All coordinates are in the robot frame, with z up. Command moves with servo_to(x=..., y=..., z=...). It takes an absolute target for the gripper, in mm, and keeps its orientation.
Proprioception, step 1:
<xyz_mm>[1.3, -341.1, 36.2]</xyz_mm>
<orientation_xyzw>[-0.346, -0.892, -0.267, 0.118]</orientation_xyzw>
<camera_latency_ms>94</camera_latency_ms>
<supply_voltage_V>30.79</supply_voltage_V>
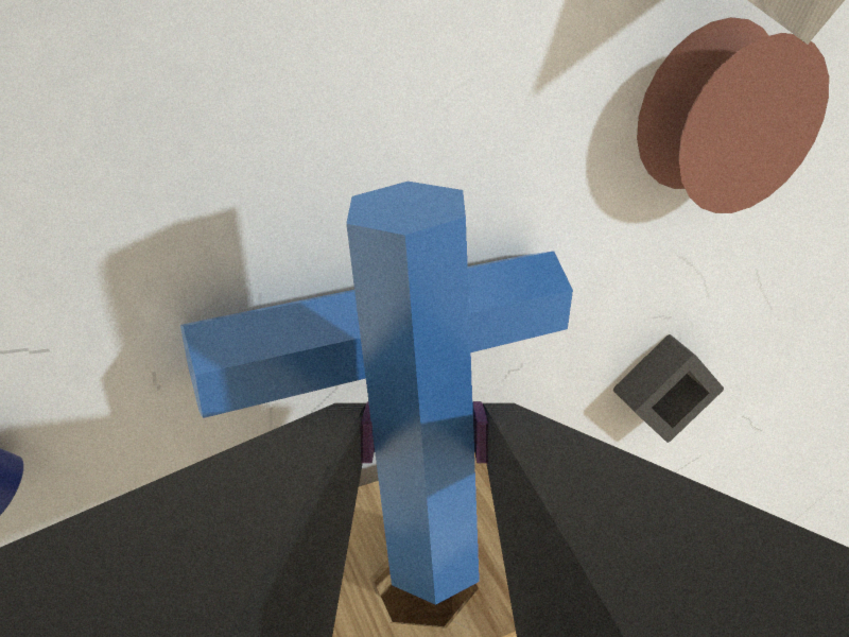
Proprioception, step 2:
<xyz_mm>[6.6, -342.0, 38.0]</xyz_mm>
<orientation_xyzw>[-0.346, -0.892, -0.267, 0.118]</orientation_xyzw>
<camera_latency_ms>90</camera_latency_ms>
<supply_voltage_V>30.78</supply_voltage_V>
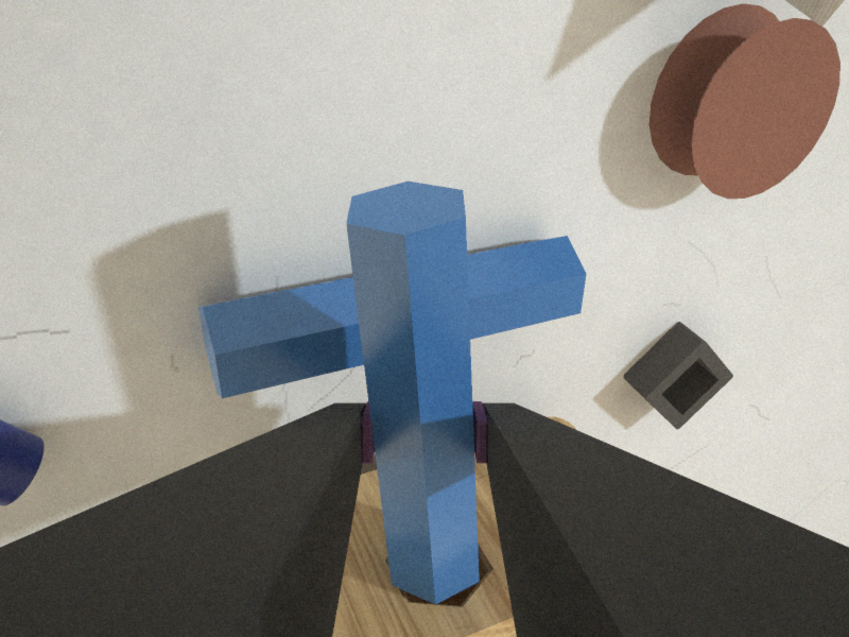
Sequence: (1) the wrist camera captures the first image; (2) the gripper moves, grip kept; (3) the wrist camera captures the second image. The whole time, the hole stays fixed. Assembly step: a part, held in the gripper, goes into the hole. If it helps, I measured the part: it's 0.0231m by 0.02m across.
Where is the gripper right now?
[6.6, -342.0, 38.0]

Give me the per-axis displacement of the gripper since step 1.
[5.3, -0.9, 1.8]
